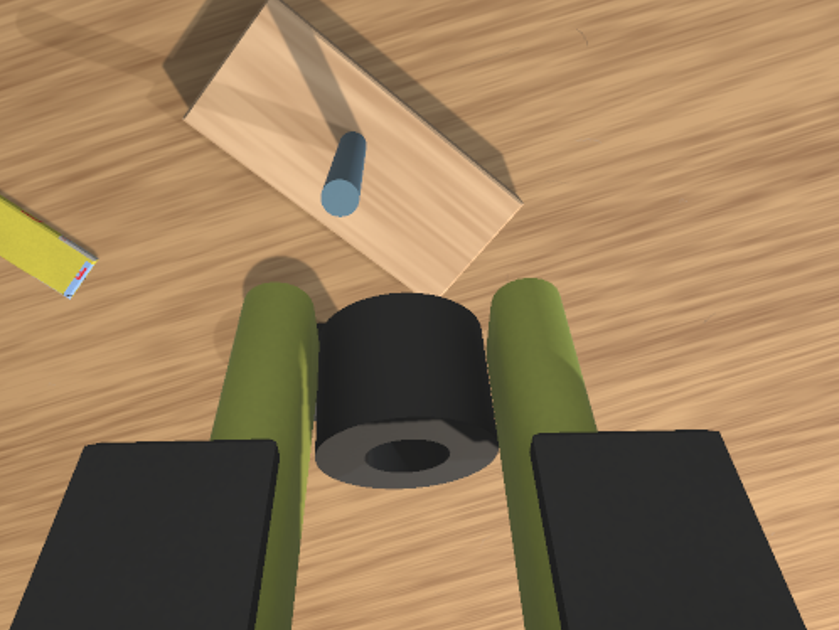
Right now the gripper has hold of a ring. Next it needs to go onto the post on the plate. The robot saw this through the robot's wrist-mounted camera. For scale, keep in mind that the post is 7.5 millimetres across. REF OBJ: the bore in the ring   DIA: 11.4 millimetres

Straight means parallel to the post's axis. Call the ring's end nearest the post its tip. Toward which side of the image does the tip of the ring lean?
Left
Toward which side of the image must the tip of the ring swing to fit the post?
Right
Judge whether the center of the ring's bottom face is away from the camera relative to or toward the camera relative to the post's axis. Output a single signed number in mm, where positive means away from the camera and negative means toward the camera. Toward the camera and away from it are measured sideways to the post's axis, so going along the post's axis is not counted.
11.7
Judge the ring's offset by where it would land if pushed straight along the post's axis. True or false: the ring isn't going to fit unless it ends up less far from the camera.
True
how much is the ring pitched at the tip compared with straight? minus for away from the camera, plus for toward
+31°
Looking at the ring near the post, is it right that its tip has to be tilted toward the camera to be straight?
No
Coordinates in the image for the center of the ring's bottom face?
(400, 338)
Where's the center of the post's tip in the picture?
(340, 198)
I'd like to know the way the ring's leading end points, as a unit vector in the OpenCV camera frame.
[-0.06, -0.77, 0.63]
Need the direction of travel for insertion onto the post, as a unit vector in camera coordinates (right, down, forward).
[-0.04, -0.33, 0.94]
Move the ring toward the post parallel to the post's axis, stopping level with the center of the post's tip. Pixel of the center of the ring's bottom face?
(396, 259)
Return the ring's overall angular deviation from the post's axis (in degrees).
31
